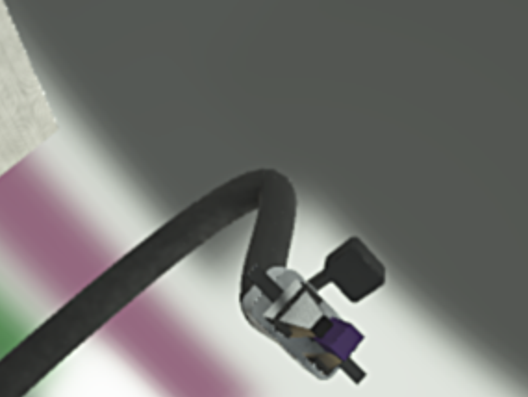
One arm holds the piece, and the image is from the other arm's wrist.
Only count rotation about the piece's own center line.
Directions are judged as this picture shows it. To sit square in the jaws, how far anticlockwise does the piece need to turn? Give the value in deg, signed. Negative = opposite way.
0
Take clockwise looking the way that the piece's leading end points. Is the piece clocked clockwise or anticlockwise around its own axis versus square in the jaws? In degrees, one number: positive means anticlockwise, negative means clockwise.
0
